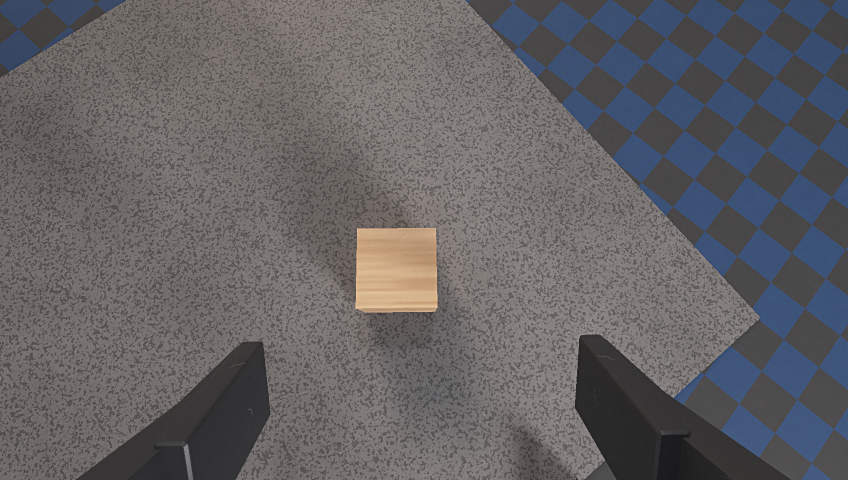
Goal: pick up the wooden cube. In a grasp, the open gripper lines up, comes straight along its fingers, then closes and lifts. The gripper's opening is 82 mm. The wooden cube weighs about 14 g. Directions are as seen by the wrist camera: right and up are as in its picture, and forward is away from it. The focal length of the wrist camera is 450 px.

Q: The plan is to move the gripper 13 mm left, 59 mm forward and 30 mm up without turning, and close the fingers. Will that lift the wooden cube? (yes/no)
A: yes

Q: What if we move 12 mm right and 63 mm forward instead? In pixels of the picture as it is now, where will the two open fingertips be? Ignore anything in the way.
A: (350, 330) and (552, 326)

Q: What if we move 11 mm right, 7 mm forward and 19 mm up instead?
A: (316, 303) and (607, 297)

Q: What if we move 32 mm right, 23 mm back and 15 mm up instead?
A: (378, 342) and (758, 334)

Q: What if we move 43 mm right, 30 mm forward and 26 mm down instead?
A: (428, 428) and (674, 423)
